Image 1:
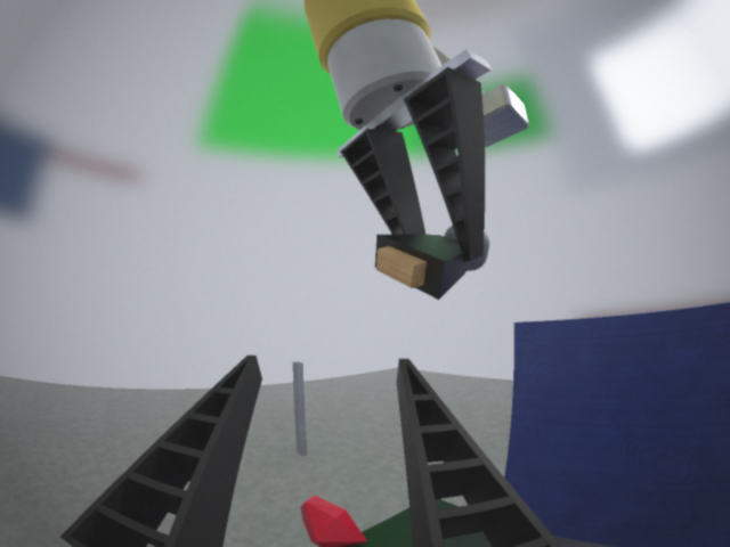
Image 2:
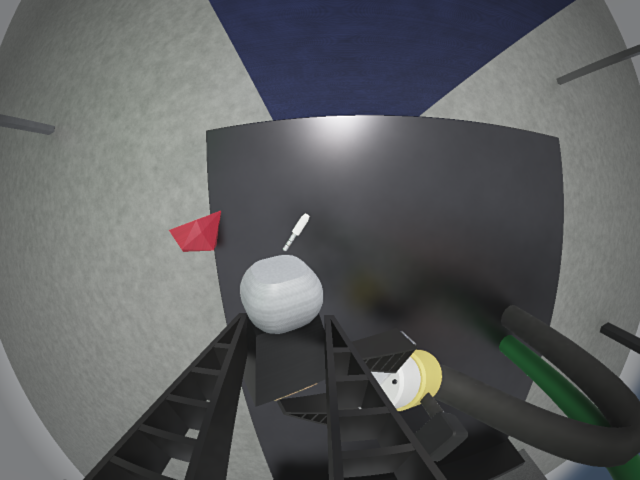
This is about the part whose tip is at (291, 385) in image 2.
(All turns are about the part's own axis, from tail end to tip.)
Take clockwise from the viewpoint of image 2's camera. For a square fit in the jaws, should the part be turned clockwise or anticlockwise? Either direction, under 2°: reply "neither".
clockwise

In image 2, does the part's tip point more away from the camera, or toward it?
away
